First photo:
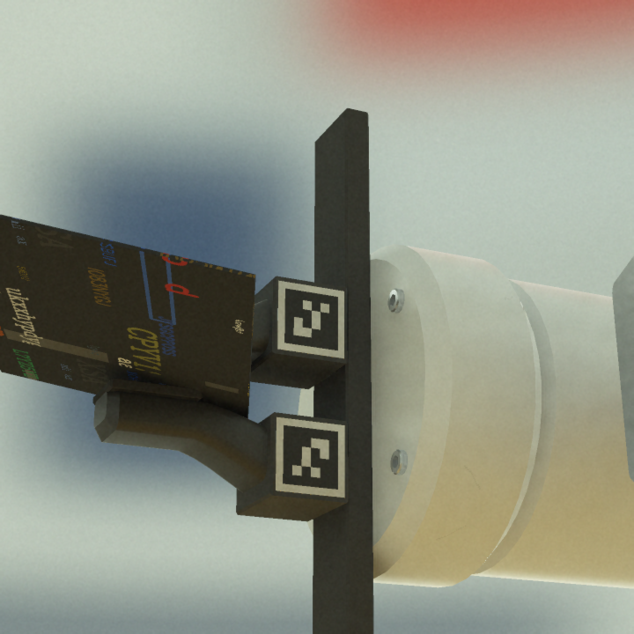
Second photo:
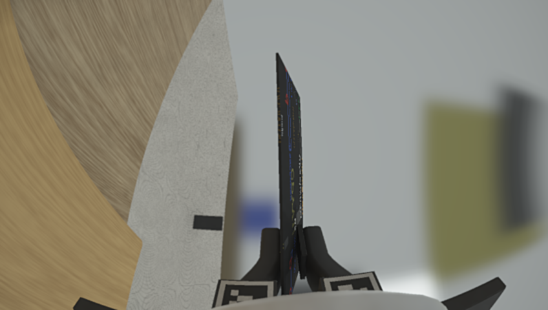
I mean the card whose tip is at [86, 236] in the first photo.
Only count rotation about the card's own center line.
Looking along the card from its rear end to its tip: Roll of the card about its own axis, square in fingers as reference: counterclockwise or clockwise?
Counterclockwise
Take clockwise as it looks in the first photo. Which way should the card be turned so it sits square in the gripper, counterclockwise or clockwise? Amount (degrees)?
Counterclockwise, 12.7°
